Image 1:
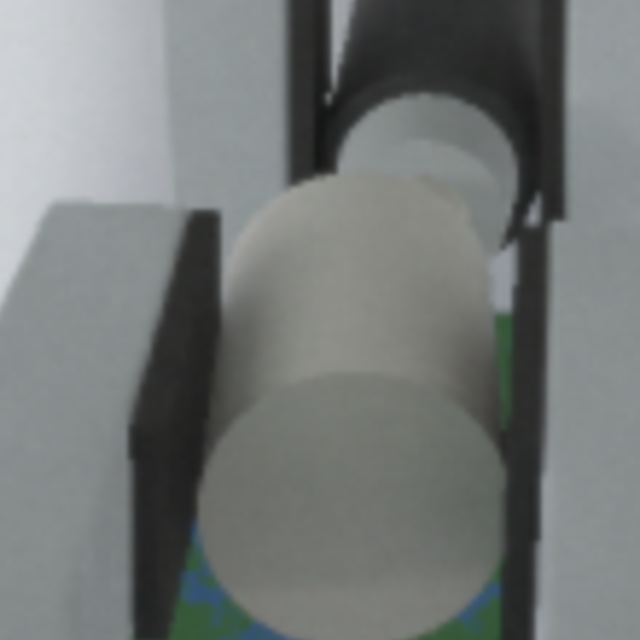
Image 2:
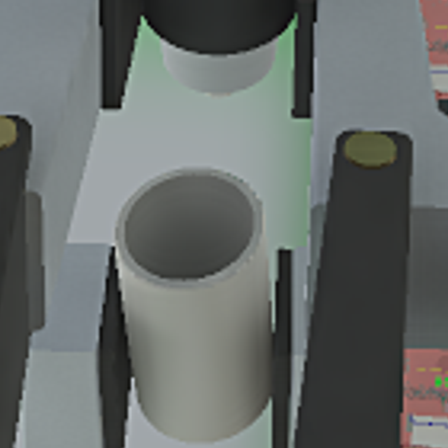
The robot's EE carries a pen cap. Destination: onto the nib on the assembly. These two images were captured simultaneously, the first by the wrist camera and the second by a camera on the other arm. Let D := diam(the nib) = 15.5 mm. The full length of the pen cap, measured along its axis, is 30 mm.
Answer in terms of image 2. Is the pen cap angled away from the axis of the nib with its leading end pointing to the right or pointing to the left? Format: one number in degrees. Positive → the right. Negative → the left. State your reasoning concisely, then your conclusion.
Leading end at [189, 225]
30 mm back along its center line: [205, 376]
If it were straight, that would be at [190, 376]
The difference has a component of 15.4 px to the right
At about 7.27 px/mm, that's 15.4 / 7.27 = 2.1 mm
Its back end leans asin(2.1 / 30) = 4° that way, so its leading end points to the left
Answer: -4
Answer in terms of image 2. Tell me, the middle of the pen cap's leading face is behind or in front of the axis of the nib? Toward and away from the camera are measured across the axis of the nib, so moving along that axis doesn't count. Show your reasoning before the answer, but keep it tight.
Image 2: leading end at [189, 225], nib at [219, 84]
Image 1: leading end at [358, 292], nib at [418, 246]
Let g be the gap along the axis, d the offset away from image 2's camera, and s the offset to the right in image 2
s ≈ -3.8 mm
In image 2 it looks 17.3 mm out along the axis: 0.71 g - 0.7 d - 0.01 s = 17.3
In image 1 it looks 3.9 mm out along the axis: 0.43 g + 0.9 d - 0.03 s = 3.9
Solving: g = 19.3 mm, d = -5.0 mm
Answer: In front
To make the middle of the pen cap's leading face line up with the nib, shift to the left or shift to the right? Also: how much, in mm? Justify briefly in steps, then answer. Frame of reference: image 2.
Leading end at [189, 225], nib at [219, 84]
Gap along the axis ≈ 19.3 mm
Pushed straight on, it lands at [188, 115]
Its miss has a component of 30.6 px to the left
Scale that way ≈ 8.11 px/mm
Offset = 30.6 / 8.11 = 3.8 mm
Answer: 3.8 mm right
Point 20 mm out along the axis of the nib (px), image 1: [403, 365]
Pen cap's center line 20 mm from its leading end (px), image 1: [356, 430]
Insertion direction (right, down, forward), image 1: [0.02, -0.28, 0.96]
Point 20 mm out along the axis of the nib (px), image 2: [218, 196]
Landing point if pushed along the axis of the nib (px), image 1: [377, 183]
